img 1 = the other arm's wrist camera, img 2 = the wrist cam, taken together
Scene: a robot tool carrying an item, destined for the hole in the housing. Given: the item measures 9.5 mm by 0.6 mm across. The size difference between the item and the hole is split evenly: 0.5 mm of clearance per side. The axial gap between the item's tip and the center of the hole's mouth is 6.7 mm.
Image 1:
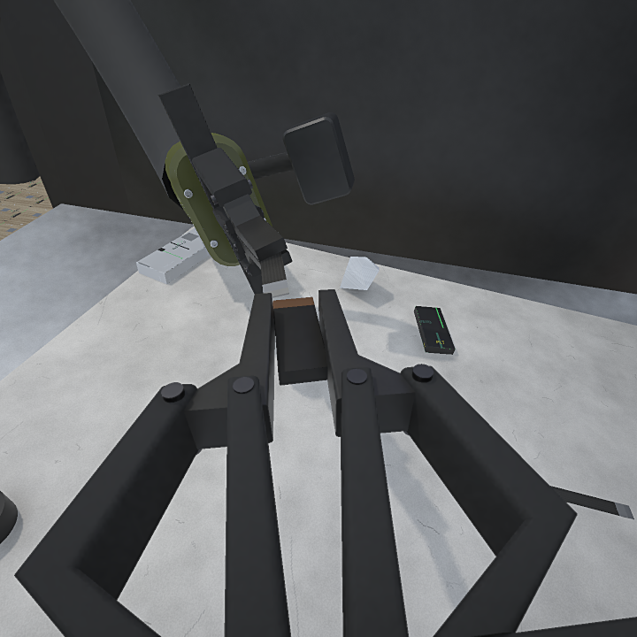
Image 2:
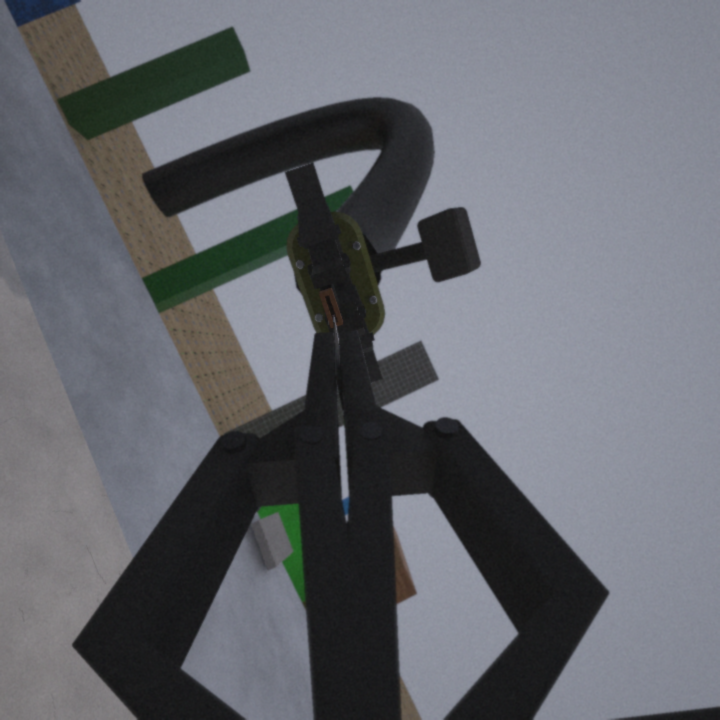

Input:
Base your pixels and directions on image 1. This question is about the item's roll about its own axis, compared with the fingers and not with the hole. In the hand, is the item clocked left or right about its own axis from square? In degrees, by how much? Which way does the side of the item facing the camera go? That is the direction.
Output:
Right, 7°
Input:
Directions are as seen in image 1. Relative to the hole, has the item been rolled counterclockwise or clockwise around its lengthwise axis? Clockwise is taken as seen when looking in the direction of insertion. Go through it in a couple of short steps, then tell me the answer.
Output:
Across its tip, its midline runs from [263, 299] to [289, 293]
Matched to the hole, that would run from [263, 297] to [289, 295]
So it's rolled about 8° clockwise
=> Clockwise
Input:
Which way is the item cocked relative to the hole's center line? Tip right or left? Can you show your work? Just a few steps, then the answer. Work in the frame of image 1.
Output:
Tip at [276, 296]
30 mm back along its center line: [271, 260]
If it were straight, that would be at [273, 259]
The difference has a component of 1.9 px left
At about 2.35 px/mm, that's 1.9 / 2.35 = 0.8 mm
Its back end leans asin(0.8 / 30) = 2° that way, so its tip points right
=> Right
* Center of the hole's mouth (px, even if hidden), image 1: [293, 304]
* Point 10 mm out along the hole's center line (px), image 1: [291, 289]
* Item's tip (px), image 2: [335, 327]
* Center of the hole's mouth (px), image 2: [331, 309]
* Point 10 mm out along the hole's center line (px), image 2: [331, 314]
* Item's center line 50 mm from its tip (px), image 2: [338, 380]
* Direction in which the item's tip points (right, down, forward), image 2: [-0.08, -0.34, 0.94]
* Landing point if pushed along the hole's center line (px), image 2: [335, 323]
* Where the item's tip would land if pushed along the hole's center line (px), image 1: [277, 306]
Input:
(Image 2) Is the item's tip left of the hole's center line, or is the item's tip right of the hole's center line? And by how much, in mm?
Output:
Right, 1.5 mm
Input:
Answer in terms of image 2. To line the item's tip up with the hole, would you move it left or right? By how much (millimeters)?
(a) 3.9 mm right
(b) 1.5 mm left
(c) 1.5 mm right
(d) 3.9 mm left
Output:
b
